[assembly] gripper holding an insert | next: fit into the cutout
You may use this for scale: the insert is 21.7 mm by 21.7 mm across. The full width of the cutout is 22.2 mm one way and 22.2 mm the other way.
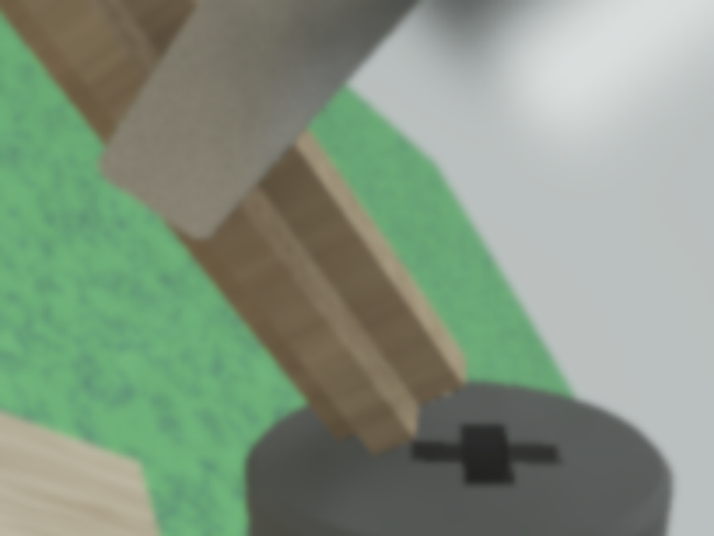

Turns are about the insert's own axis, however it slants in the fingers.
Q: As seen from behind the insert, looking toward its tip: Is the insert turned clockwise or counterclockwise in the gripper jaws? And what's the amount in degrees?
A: Clockwise, 8°
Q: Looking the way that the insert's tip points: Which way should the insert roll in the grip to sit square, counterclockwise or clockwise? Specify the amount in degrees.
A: Counterclockwise, 8°
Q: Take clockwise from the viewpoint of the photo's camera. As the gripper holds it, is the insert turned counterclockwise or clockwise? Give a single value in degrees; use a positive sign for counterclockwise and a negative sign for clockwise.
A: -8
